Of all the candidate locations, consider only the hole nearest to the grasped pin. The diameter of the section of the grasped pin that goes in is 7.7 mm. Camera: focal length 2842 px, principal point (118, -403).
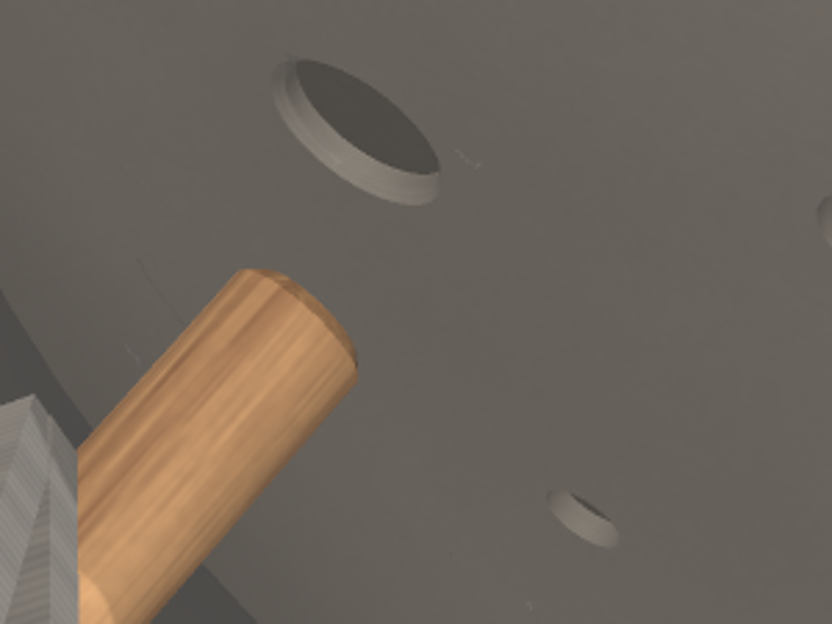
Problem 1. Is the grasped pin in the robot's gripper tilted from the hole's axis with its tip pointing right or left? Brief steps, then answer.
Tip at (308, 314)
10 mm back along its center line: (171, 469)
If it were straight, that would be at (191, 476)
The difference has a component of 19.8 px left
At about 21.71 px/mm, that's 19.8 / 21.71 = 0.9 mm
Its rear end leans asin(0.9 / 10) = 5° that way, so its tip points right
=> Right
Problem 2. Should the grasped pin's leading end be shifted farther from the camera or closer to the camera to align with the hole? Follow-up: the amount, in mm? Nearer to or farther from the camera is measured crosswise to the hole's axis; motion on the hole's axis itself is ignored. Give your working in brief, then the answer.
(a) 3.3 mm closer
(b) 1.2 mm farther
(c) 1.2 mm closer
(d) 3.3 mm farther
Tip at (308, 314), hole at (355, 132)
Gap along the axis ≈ 11.0 mm
Pushed straight in, it lands at (426, 150)
Its miss has a component of 28.8 px closer to the camera
Scale that way ≈ 8.78 px/mm
Offset = 28.8 / 8.78 = 3.3 mm
=> d
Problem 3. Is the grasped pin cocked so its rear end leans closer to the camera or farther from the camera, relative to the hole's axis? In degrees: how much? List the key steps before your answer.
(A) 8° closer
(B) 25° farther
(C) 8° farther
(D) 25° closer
If it were straight, the grasped pin would be seen about 67° from end-on
It's seen about 75° from end-on
Its rear end leans 75 - 67 = 8° farther from the camera, so its tip points closer to the camera
=> C
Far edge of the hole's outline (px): (332, 165)
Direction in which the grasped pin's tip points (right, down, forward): [0.67, -0.63, 0.38]
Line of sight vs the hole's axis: 64°
